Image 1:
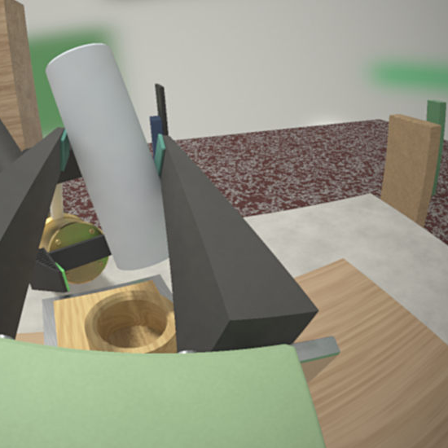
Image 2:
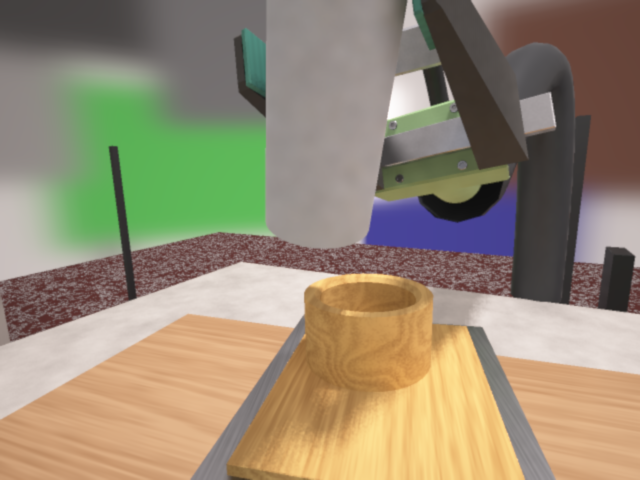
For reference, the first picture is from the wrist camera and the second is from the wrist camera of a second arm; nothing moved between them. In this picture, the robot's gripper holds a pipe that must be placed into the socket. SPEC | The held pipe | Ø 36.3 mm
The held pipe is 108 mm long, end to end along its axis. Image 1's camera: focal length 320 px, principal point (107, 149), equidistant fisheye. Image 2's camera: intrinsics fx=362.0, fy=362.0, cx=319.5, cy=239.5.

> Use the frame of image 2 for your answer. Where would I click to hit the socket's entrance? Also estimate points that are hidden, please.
(367, 291)

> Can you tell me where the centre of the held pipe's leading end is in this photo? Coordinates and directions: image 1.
(149, 254)

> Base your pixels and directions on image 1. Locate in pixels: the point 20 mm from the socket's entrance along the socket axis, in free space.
(128, 291)

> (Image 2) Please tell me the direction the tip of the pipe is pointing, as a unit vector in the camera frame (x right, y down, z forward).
[-0.08, 0.86, 0.50]

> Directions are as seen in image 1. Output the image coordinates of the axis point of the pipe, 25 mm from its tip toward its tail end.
(133, 210)

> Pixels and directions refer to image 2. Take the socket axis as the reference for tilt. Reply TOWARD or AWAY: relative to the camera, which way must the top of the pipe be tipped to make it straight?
AWAY

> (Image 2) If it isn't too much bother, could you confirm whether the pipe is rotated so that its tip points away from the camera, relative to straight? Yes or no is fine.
Yes

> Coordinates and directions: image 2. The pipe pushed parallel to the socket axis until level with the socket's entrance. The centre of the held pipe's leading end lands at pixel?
(319, 301)

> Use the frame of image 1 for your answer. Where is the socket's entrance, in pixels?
(131, 319)

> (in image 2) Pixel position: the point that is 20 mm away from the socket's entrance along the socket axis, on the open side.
(367, 242)

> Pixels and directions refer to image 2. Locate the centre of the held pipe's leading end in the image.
(317, 221)

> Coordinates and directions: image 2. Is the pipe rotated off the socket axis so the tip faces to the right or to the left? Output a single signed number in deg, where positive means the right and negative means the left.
-7

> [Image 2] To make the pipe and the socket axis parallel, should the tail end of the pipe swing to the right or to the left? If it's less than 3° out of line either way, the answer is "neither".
left

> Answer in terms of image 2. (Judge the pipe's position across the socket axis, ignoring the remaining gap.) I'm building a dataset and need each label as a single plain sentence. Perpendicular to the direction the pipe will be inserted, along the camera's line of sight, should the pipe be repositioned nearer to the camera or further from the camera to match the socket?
It should be repositioned further from the camera.

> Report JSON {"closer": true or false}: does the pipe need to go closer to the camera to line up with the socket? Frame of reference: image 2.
{"closer": false}

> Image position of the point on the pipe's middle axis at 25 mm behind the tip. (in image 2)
(323, 151)

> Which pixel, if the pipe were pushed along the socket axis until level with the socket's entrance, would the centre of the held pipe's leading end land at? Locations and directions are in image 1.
(152, 296)

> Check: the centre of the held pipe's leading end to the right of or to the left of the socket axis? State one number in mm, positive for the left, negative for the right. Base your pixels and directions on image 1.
-13

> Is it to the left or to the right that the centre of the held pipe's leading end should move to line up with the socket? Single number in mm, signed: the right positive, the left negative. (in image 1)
-13

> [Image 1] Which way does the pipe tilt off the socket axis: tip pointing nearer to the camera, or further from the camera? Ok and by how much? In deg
nearer, 15°

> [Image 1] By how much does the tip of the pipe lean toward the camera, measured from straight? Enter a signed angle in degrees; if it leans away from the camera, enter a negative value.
15°
